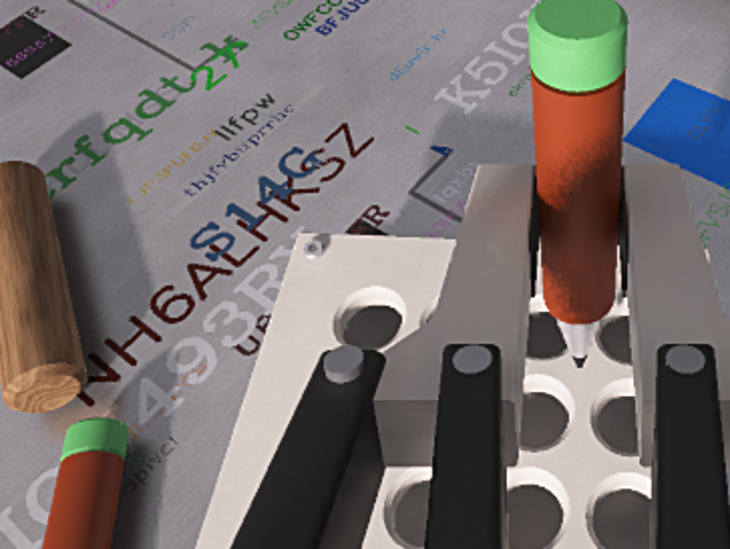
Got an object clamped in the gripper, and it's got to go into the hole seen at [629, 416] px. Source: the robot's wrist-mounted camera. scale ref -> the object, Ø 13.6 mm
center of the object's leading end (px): (579, 365)
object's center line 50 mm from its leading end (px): (578, 205)
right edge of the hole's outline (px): (663, 419)
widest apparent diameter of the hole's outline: 69 px
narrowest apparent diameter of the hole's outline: 65 px
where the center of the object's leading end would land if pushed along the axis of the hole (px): (579, 382)
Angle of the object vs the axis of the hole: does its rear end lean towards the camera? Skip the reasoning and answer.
no
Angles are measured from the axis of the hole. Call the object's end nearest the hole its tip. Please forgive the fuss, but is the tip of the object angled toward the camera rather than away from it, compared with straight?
Yes
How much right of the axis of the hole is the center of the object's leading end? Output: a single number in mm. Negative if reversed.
-11
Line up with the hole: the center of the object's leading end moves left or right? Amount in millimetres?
right, 11 mm
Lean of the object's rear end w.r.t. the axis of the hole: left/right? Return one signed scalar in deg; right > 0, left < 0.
-1
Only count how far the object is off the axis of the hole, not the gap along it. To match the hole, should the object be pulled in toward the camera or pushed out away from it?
Pulled in
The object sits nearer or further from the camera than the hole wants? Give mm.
Further, 7 mm.
